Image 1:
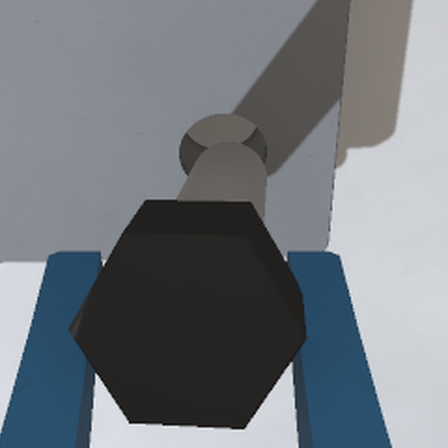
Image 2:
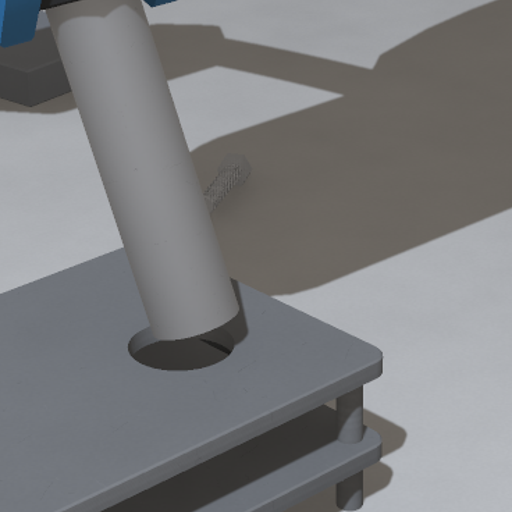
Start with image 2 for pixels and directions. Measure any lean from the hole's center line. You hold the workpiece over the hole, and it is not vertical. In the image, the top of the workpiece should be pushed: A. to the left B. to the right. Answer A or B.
B

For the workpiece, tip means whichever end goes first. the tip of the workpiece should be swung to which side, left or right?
left

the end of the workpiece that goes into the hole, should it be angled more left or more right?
left

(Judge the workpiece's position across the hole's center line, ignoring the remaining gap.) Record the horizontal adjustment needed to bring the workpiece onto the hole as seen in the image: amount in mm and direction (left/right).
2.9 mm left

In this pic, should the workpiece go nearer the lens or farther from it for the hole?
Farther

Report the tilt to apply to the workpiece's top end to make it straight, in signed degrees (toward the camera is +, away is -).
+9°

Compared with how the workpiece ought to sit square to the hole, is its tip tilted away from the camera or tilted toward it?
Toward it

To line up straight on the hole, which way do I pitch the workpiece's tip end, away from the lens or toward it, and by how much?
Away from the lens, 9°
